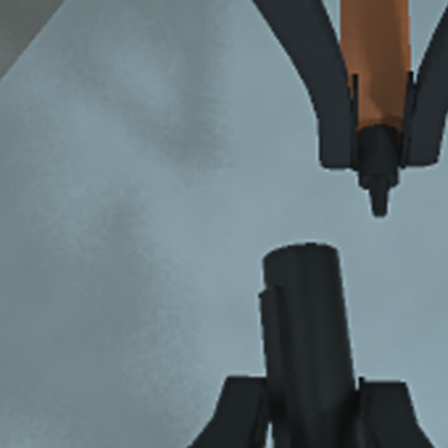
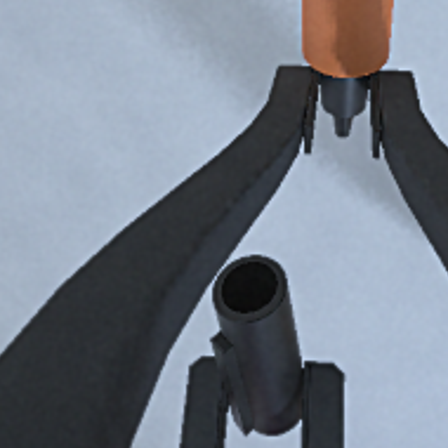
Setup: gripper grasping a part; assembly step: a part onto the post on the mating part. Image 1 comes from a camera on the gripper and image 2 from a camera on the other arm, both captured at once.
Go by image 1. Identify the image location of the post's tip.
[379, 214]
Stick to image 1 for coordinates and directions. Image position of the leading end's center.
[300, 256]
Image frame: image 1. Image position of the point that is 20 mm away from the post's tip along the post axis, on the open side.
[381, 294]
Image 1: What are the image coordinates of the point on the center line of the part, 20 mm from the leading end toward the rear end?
[311, 353]
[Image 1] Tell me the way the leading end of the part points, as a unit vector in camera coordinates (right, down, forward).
[-0.09, -0.96, 0.28]
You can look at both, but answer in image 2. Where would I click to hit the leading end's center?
[249, 286]
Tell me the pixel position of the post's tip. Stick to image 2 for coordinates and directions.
[342, 132]
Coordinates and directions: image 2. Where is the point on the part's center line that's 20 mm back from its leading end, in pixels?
[263, 347]
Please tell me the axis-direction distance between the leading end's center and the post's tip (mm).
19
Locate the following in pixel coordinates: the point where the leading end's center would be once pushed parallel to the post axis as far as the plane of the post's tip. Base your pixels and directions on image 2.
[245, 220]
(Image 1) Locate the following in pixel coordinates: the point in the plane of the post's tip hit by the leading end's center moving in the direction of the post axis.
[300, 169]
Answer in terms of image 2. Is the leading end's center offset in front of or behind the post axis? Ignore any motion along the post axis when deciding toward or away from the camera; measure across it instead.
in front
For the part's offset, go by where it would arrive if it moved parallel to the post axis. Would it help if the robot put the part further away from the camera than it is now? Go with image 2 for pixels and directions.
Yes
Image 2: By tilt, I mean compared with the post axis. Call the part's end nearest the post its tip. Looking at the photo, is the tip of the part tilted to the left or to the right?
To the left.
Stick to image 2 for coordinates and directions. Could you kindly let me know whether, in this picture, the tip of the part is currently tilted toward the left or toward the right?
The tip is tilted toward the left.
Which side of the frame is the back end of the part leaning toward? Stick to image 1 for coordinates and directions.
Right
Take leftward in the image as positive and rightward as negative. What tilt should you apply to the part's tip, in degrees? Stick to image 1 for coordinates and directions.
-6°
